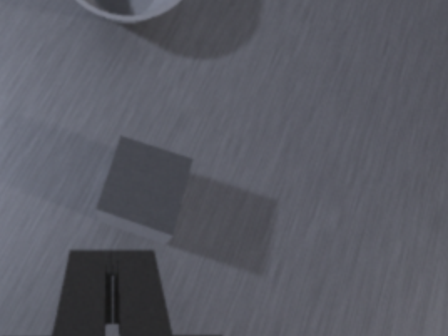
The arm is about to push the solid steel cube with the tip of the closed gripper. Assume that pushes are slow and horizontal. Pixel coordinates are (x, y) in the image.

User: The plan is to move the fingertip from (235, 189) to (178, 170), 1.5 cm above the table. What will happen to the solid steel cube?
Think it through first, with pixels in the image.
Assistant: In the image, it goes mostly left.
The center of mass is at (143, 191).
The push's line passes above the center of mass.
Pushing left, above the center of mass, turns it counterclockwise.
Answer: It slides, and turns counterclockwise by about 10° (seen from above).
